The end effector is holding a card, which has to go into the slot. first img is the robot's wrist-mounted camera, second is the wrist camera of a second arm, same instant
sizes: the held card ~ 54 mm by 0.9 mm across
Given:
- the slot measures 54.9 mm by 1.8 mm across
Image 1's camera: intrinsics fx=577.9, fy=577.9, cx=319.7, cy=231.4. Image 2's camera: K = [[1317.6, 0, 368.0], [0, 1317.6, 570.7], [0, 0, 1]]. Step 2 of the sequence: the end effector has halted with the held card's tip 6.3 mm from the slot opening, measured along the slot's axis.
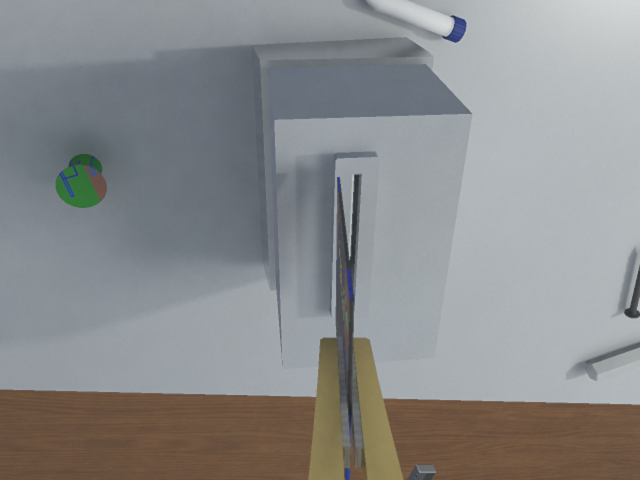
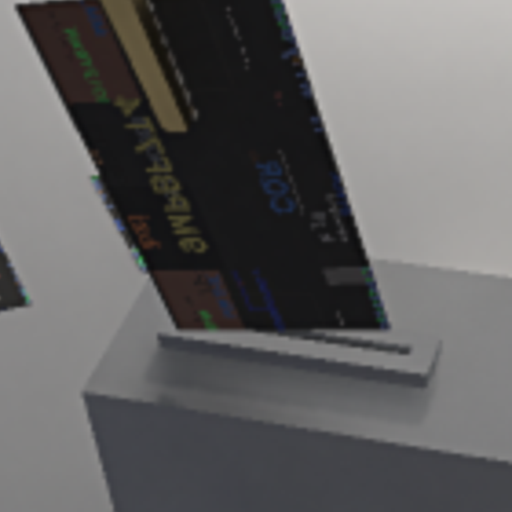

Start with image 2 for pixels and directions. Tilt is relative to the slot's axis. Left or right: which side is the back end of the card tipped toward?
Left
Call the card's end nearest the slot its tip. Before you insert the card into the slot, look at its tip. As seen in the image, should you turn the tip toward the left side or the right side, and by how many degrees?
The left side, 13 degrees
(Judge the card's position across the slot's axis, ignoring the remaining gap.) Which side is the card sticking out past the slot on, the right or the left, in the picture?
left
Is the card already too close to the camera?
Yes
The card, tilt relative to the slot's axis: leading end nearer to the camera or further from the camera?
Further
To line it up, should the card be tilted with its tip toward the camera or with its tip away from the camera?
Tilt it 2° with its tip toward the camera.
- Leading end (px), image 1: (337, 253)
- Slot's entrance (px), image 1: (353, 245)
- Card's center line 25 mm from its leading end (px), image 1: (339, 285)
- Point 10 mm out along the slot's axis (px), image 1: (358, 261)
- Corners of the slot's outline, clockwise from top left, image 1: (354, 177), (359, 177), (352, 304), (348, 304)
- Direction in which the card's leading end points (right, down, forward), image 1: [0.00, -0.36, 0.93]
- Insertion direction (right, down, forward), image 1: [-0.11, -0.53, 0.84]
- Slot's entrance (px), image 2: (297, 334)
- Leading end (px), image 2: (281, 330)
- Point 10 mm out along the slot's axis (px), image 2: (294, 300)
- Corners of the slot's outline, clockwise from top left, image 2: (193, 315), (406, 347), (405, 352), (191, 320)
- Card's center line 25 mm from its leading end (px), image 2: (247, 248)
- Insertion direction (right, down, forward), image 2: [0.04, 0.64, 0.77]
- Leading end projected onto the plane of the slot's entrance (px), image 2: (283, 350)
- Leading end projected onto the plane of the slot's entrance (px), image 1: (335, 243)
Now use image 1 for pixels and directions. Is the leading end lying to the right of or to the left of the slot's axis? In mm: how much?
Left, 6.1 mm
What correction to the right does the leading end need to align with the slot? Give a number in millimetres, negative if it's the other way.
6.1
